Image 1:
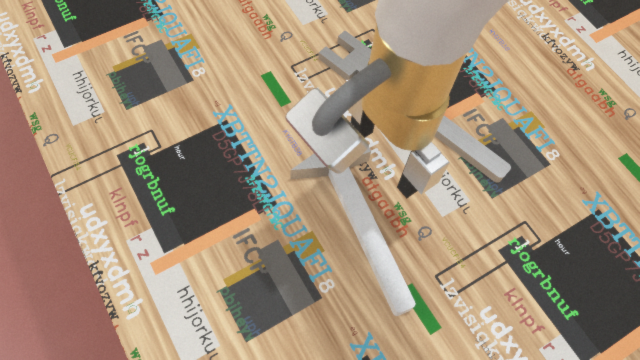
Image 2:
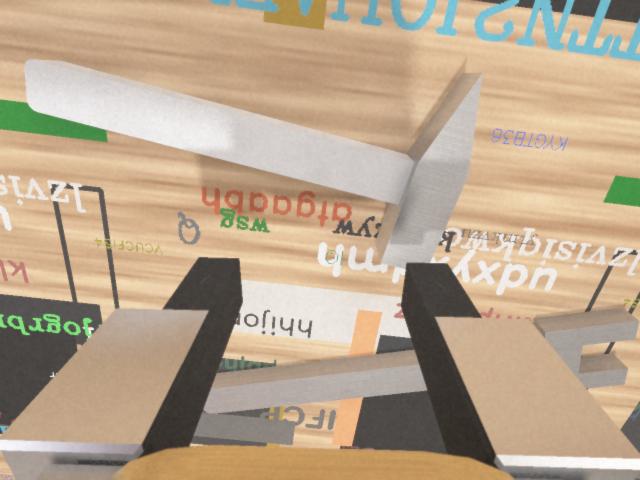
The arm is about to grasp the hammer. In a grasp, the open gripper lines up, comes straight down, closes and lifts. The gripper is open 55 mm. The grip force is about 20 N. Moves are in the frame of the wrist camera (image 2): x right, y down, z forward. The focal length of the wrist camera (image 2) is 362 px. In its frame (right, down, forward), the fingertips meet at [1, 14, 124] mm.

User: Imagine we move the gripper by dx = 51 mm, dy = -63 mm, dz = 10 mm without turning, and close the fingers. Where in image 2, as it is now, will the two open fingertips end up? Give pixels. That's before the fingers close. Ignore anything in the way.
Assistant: [384, 105] and [532, 108]

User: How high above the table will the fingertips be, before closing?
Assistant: 16 mm

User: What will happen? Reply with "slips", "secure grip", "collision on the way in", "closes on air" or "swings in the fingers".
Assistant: secure grip
